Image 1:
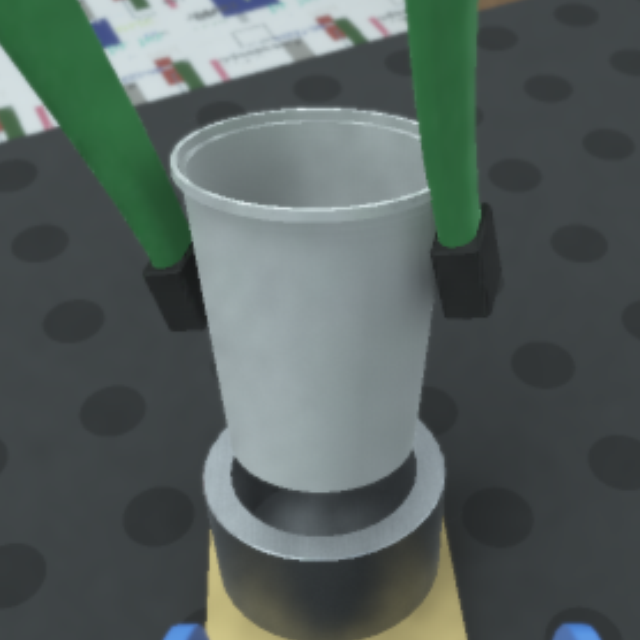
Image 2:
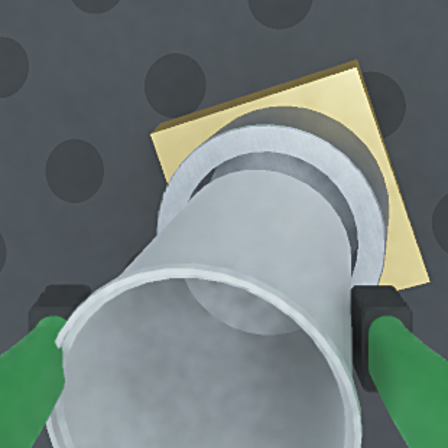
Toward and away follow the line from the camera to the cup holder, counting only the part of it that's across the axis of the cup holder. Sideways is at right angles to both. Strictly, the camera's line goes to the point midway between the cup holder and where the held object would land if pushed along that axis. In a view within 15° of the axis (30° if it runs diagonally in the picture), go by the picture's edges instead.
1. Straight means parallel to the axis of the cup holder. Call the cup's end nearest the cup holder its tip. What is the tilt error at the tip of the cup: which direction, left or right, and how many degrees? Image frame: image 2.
Left, 3°

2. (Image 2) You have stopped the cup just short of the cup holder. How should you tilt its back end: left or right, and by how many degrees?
Left, 3°

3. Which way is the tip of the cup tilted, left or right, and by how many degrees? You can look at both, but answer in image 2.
Left, 3 degrees

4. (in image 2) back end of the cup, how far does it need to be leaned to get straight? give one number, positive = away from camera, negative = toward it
-6°
